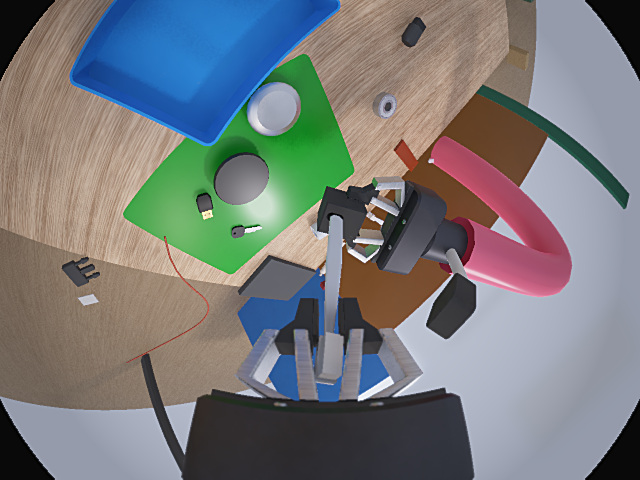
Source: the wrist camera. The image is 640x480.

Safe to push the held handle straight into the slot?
Not yet. Swing the held handle's rear end 5.2 degrees right and 3.6 degrees towards the camera, pivoting on its leading end. Shift the held handle 4.0 mm away from the camera. Then guide it straight in.
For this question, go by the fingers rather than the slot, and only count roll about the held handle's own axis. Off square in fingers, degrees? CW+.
+17.8°
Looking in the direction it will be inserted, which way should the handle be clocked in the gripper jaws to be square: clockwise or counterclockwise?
Counterclockwise
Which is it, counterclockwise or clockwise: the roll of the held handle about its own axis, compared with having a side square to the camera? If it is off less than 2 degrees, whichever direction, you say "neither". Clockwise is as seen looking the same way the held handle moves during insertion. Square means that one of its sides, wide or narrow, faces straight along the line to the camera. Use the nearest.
clockwise
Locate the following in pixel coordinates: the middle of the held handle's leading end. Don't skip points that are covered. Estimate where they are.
(336, 216)
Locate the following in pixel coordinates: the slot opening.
(335, 217)
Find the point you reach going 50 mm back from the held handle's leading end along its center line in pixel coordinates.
(334, 254)
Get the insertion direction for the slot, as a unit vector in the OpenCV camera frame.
[0.01, -0.57, 0.82]
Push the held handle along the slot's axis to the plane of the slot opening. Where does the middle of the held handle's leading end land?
(336, 214)
